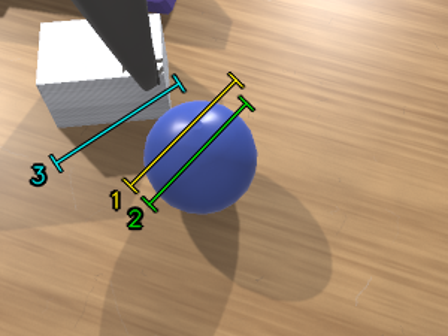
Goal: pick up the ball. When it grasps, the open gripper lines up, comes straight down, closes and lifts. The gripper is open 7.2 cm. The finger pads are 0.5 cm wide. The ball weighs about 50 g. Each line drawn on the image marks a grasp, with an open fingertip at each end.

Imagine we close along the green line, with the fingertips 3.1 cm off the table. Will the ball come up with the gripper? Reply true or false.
true
